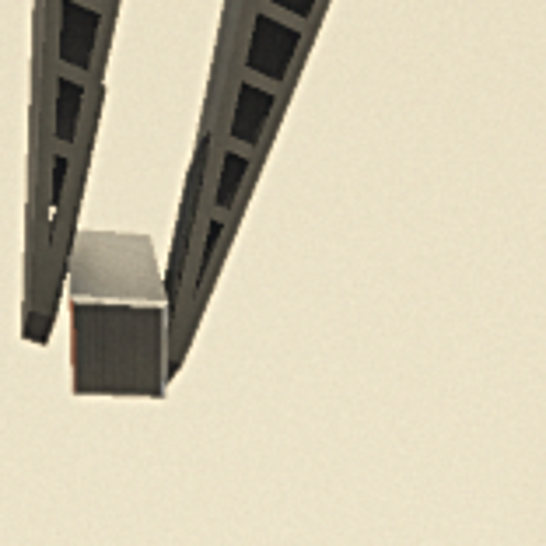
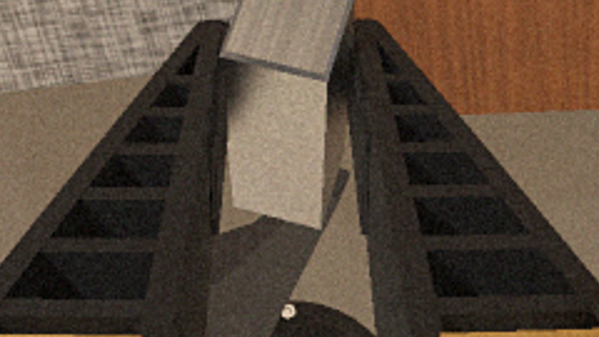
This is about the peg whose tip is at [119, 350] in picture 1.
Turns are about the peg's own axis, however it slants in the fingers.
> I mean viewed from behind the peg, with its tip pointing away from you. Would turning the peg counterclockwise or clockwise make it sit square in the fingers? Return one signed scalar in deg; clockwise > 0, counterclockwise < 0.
-17
